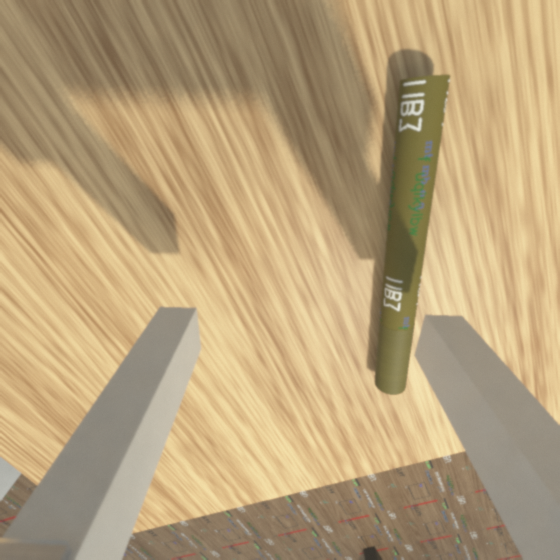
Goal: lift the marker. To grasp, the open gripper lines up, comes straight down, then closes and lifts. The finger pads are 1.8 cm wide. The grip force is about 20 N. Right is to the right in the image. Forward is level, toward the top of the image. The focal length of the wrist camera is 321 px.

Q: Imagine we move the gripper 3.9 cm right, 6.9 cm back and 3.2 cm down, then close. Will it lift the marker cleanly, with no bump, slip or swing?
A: No.
